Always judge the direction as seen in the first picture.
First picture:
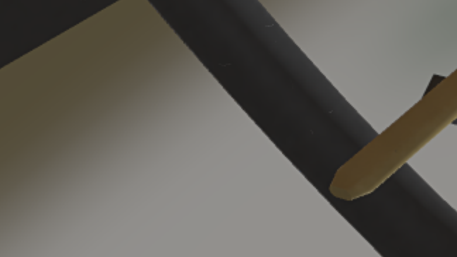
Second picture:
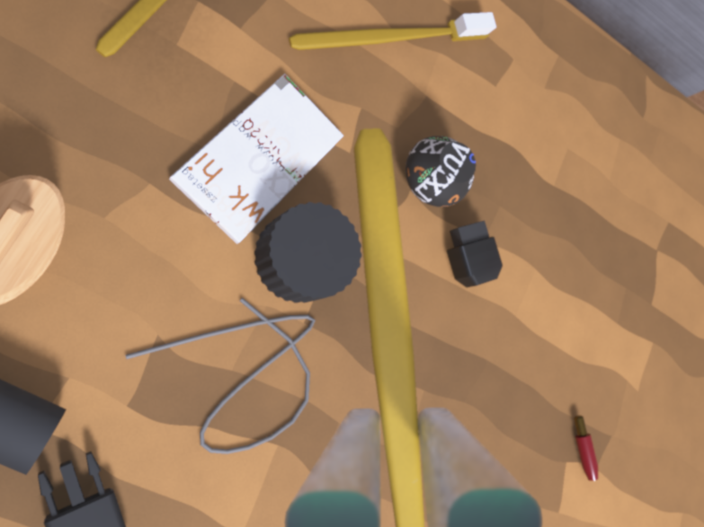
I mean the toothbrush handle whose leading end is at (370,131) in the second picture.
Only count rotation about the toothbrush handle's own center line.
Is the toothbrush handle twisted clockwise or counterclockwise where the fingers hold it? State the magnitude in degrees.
5° counterclockwise
